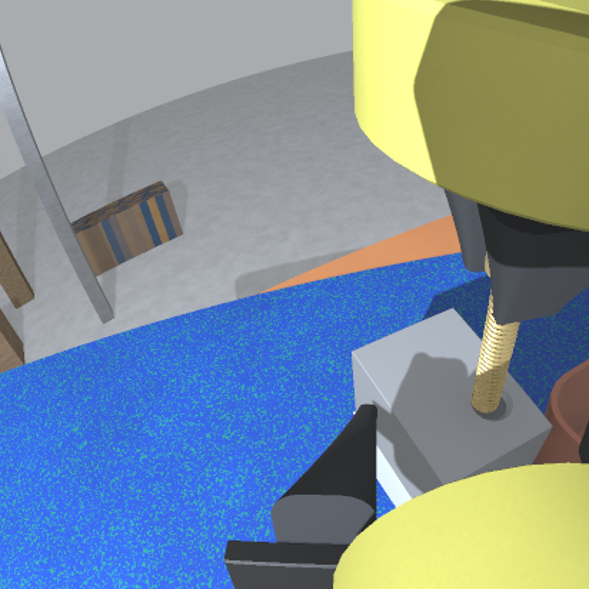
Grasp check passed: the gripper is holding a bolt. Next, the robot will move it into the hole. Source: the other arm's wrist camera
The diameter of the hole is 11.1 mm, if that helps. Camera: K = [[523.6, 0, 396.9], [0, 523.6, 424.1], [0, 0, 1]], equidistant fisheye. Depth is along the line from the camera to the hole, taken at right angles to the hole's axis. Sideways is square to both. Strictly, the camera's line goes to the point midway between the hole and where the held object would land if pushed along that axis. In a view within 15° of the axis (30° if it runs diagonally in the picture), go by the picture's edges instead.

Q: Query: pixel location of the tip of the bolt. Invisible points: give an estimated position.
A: [484, 401]
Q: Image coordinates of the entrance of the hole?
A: [492, 402]
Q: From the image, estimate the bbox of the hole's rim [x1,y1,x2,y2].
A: [476, 389, 507, 416]
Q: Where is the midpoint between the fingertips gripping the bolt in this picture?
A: [508, 287]
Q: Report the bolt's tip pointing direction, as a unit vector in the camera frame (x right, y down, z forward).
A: [0.00, 0.55, 0.83]
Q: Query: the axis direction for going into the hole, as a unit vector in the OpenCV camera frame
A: [-0.03, 0.51, 0.86]
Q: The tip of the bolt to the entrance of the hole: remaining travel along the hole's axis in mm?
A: 1.7 mm
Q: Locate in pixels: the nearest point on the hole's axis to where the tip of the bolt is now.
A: [492, 399]
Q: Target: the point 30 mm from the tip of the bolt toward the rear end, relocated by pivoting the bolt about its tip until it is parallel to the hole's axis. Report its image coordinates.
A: [501, 347]
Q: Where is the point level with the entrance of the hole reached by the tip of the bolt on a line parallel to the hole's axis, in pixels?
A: [484, 404]
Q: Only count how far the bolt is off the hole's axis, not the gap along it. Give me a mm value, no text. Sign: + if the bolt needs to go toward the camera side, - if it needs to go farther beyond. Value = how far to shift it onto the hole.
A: -1.9
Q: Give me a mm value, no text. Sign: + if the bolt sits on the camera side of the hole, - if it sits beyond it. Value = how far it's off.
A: 1.9
